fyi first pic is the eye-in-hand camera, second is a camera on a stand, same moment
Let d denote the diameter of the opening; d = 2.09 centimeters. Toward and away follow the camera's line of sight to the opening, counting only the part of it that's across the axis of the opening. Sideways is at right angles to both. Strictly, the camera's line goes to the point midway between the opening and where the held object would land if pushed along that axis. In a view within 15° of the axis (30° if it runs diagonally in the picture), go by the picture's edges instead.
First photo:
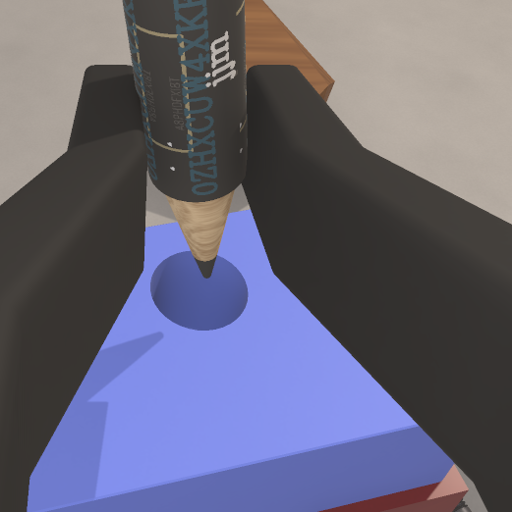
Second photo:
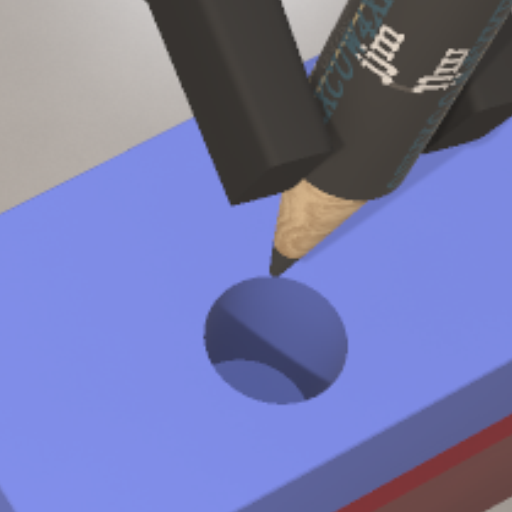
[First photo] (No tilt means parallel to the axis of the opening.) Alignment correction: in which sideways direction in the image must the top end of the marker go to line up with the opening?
Right

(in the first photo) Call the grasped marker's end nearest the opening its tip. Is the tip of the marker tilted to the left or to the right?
The tip is tilted to the right.

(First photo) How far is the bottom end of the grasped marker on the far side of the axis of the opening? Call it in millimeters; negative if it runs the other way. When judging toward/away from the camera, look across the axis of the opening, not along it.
-5.2

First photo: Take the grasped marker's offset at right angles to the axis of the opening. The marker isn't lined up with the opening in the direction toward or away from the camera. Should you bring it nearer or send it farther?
Farther

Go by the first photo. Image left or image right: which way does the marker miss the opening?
Image right

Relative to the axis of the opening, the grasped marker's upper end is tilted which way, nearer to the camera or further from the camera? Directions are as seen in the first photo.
nearer

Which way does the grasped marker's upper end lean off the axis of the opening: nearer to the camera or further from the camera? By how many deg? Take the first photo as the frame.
3° nearer
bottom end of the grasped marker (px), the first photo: (206, 274)
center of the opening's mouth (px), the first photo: (198, 288)
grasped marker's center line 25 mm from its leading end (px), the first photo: (199, 191)
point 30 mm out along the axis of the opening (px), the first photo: (213, 192)
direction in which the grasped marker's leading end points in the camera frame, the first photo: [0.15, 0.71, 0.68]
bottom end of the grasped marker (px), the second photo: (274, 272)
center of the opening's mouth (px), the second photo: (275, 339)
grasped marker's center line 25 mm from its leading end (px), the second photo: (329, 176)
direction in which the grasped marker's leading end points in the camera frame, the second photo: [-0.10, 0.54, 0.84]
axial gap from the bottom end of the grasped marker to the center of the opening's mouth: 11.8 mm
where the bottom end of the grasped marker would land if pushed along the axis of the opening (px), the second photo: (261, 308)
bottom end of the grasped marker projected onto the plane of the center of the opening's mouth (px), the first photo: (201, 309)
